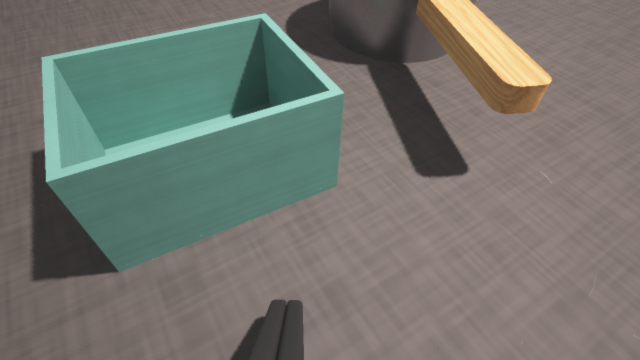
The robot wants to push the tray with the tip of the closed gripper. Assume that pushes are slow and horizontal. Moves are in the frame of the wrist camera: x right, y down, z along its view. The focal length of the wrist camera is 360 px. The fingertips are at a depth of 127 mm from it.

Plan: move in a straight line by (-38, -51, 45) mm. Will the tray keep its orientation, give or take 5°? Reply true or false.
true
